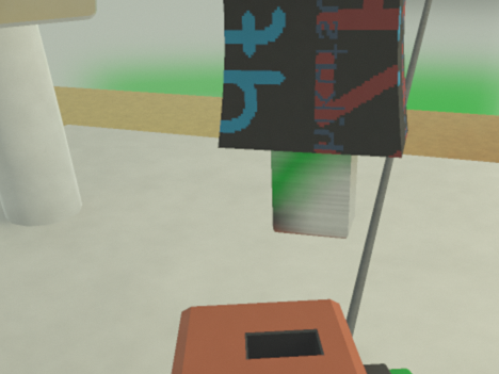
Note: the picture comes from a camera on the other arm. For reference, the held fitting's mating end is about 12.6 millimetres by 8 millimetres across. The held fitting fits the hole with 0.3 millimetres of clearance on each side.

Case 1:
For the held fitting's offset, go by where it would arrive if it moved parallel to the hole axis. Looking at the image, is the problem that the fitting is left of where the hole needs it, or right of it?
It's right of it.
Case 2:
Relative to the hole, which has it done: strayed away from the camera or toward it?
away
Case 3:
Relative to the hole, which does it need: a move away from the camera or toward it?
toward
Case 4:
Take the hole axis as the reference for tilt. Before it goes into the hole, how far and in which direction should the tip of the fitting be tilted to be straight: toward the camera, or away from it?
5° toward the camera
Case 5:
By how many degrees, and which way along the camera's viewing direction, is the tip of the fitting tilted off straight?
5° away from the camera
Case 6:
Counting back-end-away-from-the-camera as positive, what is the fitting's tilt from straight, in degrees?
-5 degrees
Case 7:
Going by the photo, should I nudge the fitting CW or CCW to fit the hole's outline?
Nudge it 19° CCW.
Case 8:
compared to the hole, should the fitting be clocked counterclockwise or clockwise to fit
counterclockwise
